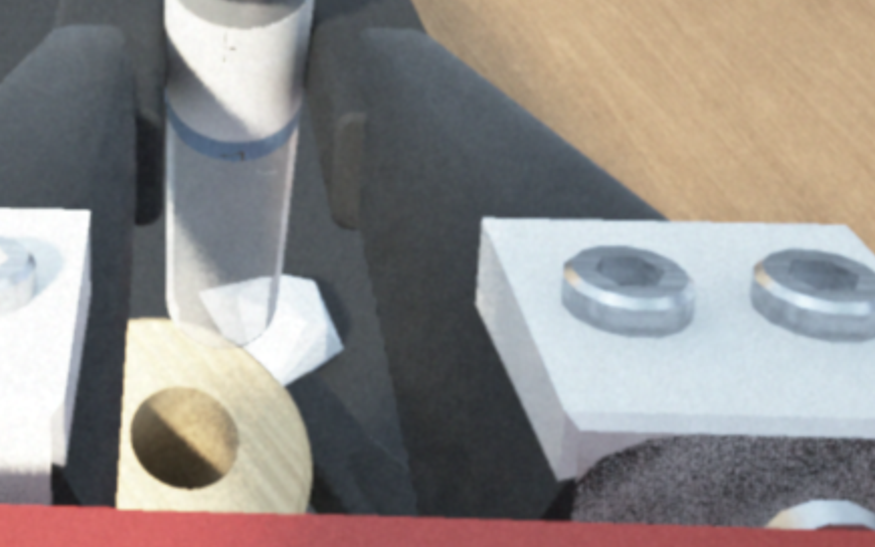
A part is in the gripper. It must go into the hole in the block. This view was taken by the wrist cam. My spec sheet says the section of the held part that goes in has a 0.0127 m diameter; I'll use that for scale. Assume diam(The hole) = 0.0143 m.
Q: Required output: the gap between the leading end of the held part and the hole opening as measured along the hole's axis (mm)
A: 29.7 mm
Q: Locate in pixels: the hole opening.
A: (184, 436)
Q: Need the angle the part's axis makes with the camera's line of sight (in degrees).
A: 28°
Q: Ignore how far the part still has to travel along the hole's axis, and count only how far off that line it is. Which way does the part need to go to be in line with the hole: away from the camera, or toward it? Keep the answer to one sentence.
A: It needs to go toward the camera.
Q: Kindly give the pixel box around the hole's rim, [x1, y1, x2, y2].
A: [129, 386, 238, 490]
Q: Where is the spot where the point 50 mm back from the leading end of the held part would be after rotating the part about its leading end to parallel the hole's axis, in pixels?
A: (310, 8)
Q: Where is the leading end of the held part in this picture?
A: (222, 302)
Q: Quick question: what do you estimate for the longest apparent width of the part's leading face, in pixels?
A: 99 px
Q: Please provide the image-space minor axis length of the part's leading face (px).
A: 88 px
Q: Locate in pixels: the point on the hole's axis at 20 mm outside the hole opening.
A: (207, 357)
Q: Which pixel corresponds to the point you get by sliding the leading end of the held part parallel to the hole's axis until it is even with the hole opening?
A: (185, 425)
